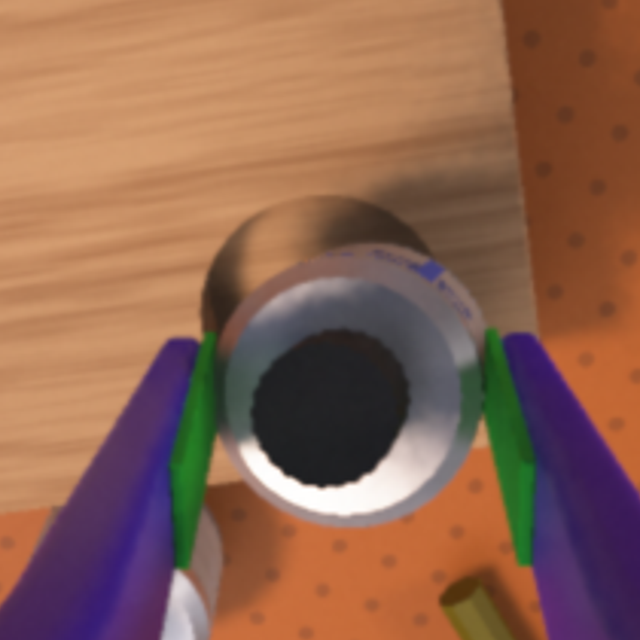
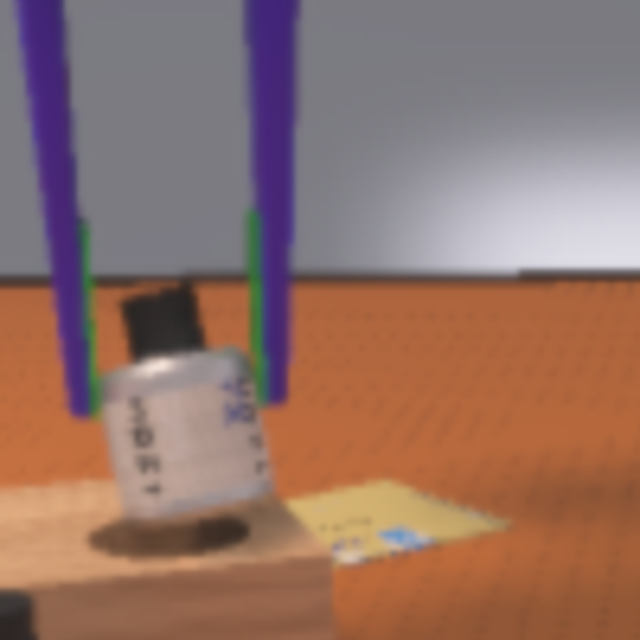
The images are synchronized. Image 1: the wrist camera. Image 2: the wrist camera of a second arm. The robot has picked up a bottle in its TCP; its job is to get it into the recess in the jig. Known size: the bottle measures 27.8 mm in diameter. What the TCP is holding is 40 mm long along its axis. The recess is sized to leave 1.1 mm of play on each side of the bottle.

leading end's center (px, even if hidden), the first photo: [375, 359]
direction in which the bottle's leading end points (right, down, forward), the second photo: [0.20, 0.98, 0.10]
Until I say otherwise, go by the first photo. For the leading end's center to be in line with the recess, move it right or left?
left
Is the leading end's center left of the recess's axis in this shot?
no
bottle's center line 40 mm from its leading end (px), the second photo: [157, 294]
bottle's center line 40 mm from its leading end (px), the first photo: [324, 416]
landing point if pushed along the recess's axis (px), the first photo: [374, 346]
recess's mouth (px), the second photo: [168, 534]
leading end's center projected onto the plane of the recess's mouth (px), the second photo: [202, 538]
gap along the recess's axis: 5 mm
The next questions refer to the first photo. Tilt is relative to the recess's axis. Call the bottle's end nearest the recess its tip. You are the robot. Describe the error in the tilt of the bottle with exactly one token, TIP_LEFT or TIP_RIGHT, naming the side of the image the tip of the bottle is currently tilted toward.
TIP_RIGHT
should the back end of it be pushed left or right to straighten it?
right
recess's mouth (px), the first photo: [324, 316]
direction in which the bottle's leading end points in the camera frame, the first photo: [0.16, -0.13, 0.98]
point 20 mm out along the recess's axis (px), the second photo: [162, 428]
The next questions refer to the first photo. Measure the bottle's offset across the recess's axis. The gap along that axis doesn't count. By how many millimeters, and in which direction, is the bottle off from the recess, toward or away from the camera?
4 mm away from the camera
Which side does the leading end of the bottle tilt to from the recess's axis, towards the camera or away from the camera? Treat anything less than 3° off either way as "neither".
away
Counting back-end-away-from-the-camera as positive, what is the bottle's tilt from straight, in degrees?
-12.5 degrees
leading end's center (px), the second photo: [201, 514]
